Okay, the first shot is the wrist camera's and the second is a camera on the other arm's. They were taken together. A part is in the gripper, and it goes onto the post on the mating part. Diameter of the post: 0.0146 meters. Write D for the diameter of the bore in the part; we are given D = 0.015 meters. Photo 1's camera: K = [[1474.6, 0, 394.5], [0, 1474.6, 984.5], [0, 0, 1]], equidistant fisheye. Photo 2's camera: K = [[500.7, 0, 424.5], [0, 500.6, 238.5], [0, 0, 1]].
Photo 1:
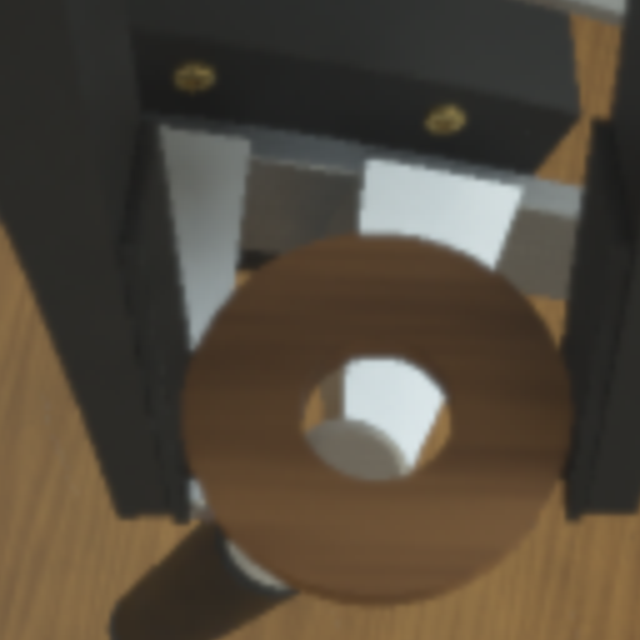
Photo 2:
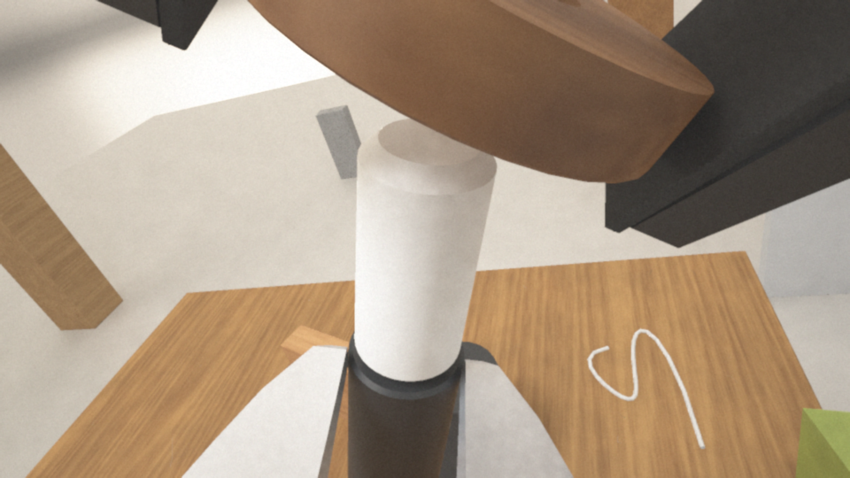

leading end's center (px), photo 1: [376, 427]
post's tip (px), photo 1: [355, 477]
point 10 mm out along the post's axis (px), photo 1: [386, 454]
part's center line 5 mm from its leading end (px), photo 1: [376, 412]
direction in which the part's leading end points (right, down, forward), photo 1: [-0.01, -0.09, 1.00]
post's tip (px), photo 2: [429, 139]
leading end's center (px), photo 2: [455, 43]
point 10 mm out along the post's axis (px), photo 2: [440, 38]
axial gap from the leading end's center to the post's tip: 10.5 mm
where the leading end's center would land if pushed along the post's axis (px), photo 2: [441, 153]
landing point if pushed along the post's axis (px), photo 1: [345, 452]

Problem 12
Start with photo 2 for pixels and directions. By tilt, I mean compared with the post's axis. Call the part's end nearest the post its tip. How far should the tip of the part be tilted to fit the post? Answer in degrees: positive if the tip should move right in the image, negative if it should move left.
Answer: +19°

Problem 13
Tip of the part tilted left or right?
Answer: Left

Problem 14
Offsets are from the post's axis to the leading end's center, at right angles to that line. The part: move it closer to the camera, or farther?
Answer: Farther

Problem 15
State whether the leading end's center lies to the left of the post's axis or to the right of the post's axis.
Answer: right

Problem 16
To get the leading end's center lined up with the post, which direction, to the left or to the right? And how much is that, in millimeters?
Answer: left, 1.3 mm
